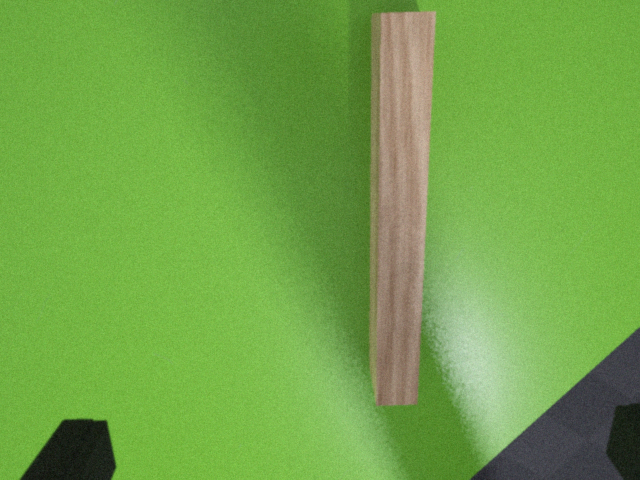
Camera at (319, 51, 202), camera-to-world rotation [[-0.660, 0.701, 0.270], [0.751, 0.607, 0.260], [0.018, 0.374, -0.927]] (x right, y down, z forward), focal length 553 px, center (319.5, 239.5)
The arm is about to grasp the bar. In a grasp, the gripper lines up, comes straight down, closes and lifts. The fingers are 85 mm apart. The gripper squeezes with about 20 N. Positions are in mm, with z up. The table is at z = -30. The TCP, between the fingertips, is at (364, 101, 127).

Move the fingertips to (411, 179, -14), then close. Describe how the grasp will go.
It's held firmly, and lifts cleanly.
